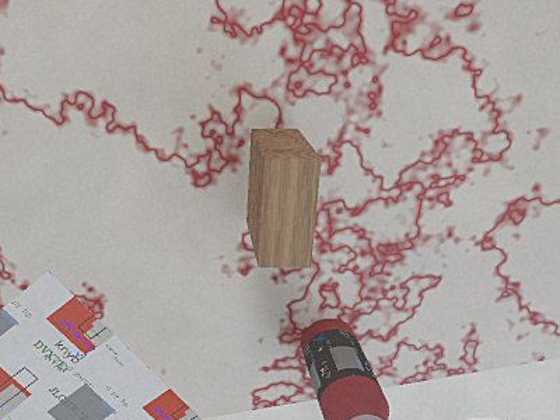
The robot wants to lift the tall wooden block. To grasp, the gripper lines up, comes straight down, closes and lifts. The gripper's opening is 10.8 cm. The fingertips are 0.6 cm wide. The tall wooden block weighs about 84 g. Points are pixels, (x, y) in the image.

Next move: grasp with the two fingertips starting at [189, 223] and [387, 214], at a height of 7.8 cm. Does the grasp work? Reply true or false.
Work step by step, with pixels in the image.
Way in: clear.
Between the pads: nothing. They close 0.8 cm short of it.
Answer: false
